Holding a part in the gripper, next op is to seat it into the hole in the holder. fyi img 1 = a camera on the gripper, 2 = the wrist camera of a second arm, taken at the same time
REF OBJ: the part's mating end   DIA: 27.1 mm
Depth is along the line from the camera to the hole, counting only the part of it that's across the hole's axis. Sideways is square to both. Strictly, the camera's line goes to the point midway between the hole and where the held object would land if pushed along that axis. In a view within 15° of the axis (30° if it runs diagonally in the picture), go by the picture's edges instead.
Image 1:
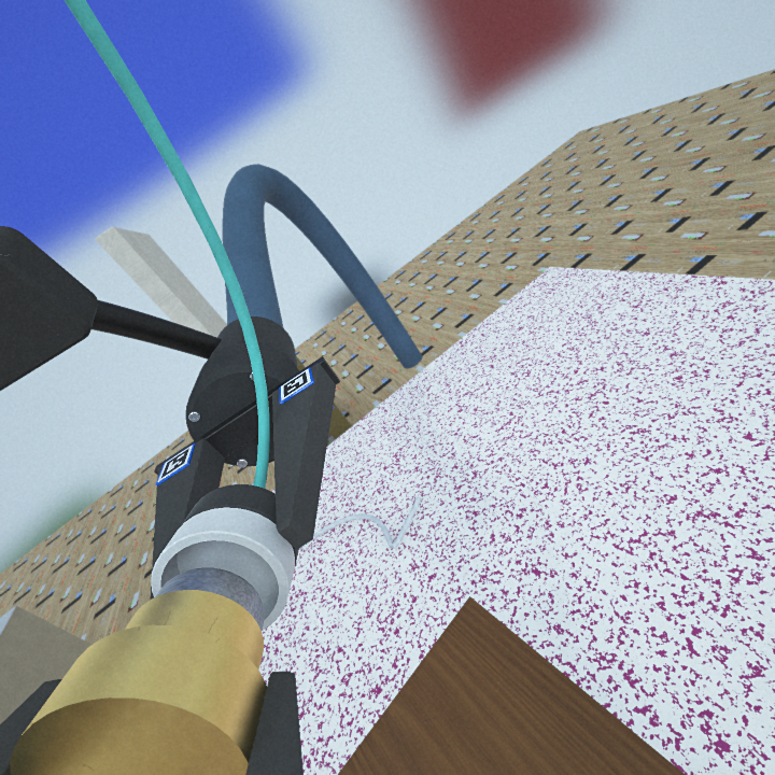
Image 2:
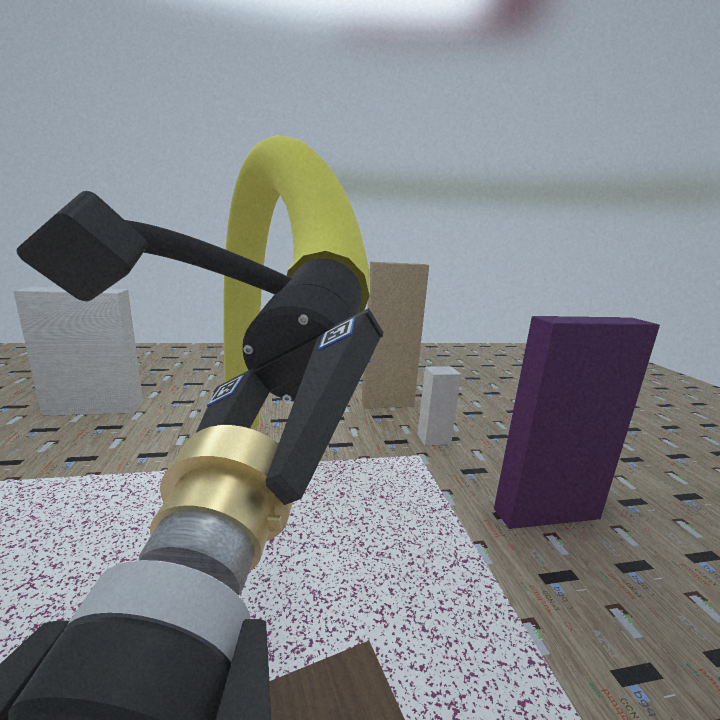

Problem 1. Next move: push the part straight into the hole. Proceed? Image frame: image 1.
Yes. It's lined up and straight, so slide it straight in.
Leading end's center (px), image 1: (211, 609)
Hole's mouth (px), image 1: (220, 589)
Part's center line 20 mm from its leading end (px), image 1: (176, 687)
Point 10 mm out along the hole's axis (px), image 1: (206, 620)
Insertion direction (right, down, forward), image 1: [-0.05, -0.29, 0.95]
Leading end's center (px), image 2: (189, 579)
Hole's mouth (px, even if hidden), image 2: (175, 606)
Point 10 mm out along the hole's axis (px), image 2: (194, 565)
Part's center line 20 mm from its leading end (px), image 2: (220, 512)
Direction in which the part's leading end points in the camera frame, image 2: [-0.08, 0.49, -0.87]
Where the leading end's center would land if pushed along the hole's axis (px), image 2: (176, 606)
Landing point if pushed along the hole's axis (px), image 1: (220, 589)

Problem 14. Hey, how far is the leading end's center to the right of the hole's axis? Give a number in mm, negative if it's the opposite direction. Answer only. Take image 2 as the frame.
0.2
